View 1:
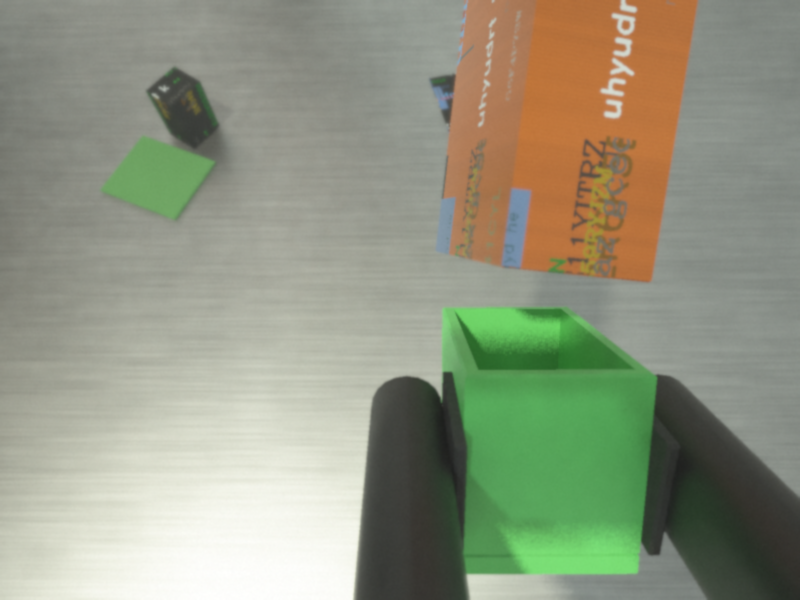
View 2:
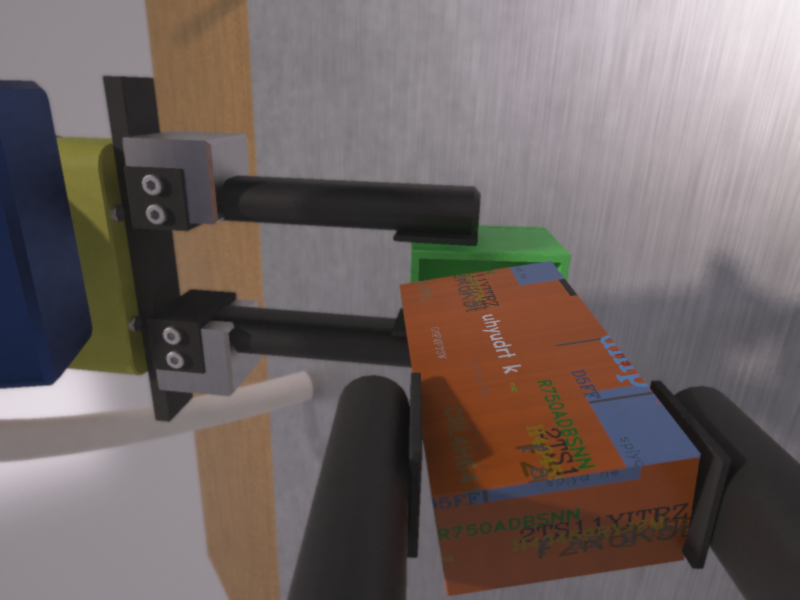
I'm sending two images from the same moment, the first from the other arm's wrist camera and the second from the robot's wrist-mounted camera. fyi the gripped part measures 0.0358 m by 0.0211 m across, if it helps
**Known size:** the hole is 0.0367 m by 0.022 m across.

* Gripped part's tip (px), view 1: [524, 264]
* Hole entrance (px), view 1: [527, 333]
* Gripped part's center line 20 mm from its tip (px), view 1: [541, 137]
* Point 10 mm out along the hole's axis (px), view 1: [530, 276]
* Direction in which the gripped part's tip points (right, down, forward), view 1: [-0.11, 0.99, 0.12]
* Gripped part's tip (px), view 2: [478, 311]
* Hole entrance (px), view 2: [487, 300]
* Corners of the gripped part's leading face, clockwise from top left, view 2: [399, 284], [550, 260], [551, 336], [411, 358]
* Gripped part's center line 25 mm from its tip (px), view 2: [502, 370]
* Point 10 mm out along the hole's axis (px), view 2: [491, 314]
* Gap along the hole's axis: 12.6 mm
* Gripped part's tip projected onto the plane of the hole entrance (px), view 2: [473, 293]
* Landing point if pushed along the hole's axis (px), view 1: [521, 340]

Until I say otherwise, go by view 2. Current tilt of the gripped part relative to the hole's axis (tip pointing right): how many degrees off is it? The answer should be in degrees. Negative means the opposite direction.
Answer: -2.8

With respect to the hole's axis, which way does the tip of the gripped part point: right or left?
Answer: Left

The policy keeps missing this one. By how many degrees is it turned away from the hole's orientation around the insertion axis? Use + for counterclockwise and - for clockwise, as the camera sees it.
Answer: 9.6°

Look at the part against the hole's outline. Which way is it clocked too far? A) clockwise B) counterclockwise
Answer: B

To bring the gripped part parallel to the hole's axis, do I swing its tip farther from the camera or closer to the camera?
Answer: Farther

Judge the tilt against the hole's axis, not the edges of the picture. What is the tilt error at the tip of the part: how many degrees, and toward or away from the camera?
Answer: 8.1° toward the camera

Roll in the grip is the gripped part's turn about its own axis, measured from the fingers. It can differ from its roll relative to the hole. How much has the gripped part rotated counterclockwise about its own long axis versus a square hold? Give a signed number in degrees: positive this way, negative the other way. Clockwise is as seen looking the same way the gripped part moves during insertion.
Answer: 9.2

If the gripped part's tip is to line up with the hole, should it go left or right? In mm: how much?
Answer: 2.9 mm right

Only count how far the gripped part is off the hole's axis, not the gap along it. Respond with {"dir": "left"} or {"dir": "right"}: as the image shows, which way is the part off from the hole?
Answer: {"dir": "left"}

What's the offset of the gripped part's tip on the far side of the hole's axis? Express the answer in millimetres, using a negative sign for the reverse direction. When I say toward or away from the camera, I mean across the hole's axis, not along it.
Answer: -3.1

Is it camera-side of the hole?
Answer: Yes.

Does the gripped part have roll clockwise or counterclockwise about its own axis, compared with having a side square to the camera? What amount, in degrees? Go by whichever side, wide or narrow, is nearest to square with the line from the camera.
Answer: 14.5 degrees clockwise
